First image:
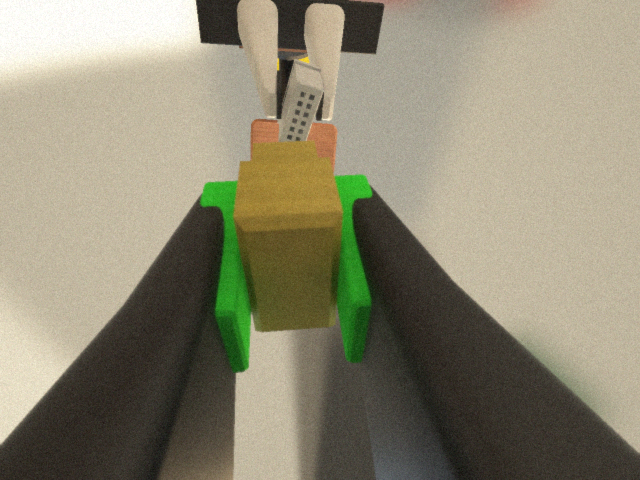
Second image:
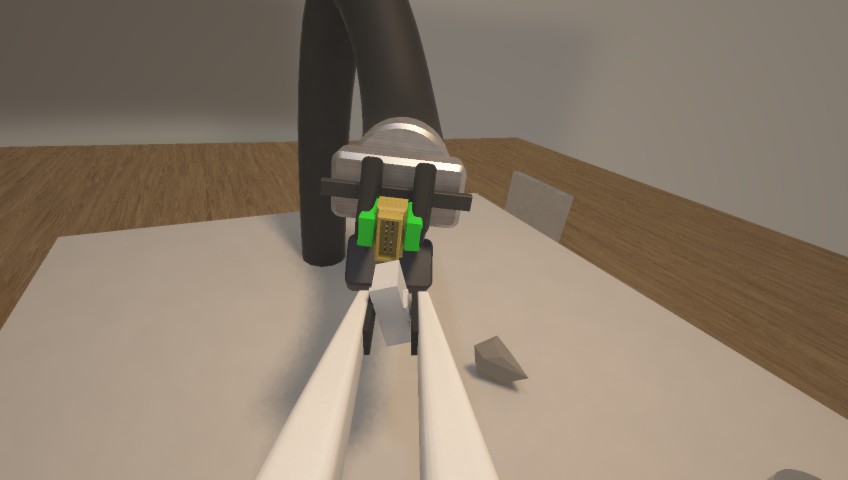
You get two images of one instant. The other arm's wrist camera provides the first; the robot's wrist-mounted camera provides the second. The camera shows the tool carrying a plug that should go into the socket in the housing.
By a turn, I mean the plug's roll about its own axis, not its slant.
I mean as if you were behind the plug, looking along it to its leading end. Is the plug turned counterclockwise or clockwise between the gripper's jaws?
counterclockwise

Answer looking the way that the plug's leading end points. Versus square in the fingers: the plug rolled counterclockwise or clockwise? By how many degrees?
14° counterclockwise

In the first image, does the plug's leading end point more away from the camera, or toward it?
toward
